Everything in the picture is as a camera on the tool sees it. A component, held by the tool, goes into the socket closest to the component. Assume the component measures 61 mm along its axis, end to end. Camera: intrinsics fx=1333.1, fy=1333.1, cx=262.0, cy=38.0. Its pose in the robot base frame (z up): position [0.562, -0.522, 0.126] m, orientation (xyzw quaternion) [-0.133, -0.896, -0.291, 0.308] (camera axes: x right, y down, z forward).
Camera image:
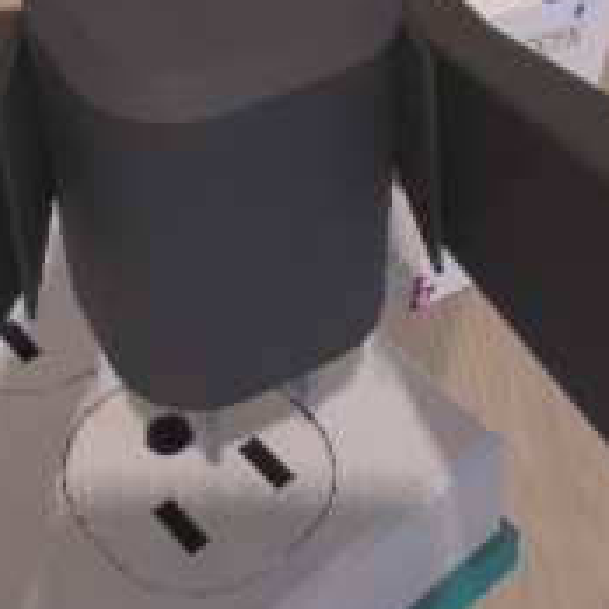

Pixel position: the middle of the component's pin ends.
(232, 381)
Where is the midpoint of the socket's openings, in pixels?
(198, 465)
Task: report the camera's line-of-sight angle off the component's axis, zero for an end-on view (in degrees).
36
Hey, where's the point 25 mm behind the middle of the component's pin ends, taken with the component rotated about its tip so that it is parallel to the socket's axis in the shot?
(215, 231)
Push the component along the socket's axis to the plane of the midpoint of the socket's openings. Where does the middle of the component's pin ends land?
(237, 427)
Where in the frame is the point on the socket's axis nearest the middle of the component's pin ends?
(191, 419)
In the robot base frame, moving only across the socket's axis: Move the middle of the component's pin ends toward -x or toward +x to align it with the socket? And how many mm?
6.9 mm +x
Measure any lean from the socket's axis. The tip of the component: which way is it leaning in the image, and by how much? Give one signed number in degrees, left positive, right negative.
2°
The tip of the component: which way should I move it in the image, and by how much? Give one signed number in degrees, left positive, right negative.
-2°
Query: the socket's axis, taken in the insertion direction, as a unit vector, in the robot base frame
[0.00, 1.00, 0.00]
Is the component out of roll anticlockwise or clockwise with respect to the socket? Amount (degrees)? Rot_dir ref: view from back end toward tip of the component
12° clockwise
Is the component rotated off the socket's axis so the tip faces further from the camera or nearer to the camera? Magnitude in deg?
3° further
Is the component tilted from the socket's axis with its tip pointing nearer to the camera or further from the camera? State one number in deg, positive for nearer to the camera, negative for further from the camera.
-3
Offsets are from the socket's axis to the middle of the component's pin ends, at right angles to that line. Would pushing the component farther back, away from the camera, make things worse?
Yes
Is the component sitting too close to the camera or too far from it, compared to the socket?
Too far
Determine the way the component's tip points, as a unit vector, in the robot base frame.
[0.00, 1.00, -0.06]
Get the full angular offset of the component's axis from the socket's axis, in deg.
4
